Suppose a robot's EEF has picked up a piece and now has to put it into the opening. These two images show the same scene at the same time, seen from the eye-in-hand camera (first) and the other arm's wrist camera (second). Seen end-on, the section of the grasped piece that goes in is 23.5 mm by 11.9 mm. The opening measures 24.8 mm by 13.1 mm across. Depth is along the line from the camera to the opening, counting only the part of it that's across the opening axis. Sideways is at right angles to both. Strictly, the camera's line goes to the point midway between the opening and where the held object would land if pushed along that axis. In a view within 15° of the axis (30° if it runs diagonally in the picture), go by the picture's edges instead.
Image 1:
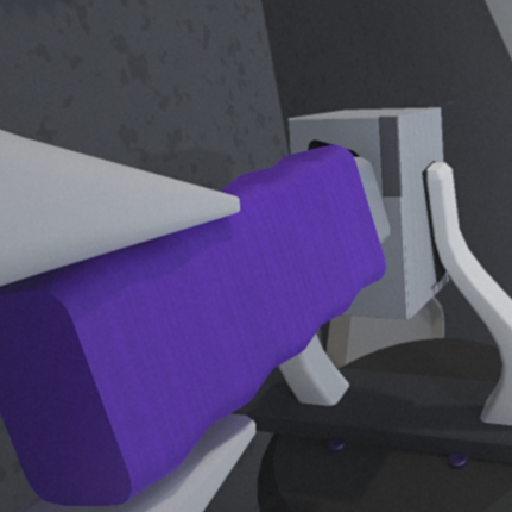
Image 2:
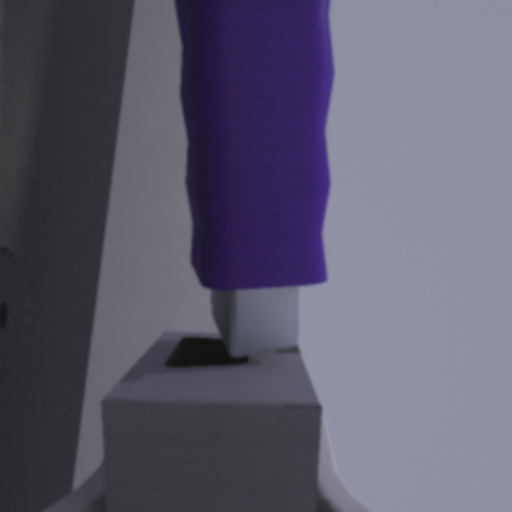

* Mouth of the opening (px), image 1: (336, 194)
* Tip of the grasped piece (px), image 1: (358, 200)
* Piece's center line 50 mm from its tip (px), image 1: (183, 314)
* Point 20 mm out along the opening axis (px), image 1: (284, 214)
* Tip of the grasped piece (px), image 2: (253, 333)
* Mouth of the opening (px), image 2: (211, 350)
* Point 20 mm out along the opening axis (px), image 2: (211, 232)
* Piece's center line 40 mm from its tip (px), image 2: (247, 66)
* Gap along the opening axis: 0.003 m
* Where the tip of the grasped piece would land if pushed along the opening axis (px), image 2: (252, 352)
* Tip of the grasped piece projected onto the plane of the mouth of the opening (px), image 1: (366, 197)
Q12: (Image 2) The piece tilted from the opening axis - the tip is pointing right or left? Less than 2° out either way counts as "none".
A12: Right
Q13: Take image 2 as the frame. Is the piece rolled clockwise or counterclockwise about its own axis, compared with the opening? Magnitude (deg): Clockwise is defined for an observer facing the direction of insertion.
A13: Counterclockwise, 11°
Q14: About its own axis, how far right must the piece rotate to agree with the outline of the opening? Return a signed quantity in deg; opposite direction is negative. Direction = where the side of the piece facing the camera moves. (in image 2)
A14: -11
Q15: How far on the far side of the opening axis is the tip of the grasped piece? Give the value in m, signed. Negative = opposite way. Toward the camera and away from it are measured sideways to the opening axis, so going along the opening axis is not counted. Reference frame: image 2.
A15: -0.001
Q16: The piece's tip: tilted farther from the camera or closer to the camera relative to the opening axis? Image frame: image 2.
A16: Farther
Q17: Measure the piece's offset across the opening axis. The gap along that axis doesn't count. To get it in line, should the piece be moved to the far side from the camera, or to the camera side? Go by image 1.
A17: To the far side from the camera, 7 mm.
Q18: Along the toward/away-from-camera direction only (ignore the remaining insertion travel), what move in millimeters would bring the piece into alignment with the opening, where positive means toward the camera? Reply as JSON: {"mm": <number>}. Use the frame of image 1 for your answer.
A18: {"mm": -7}
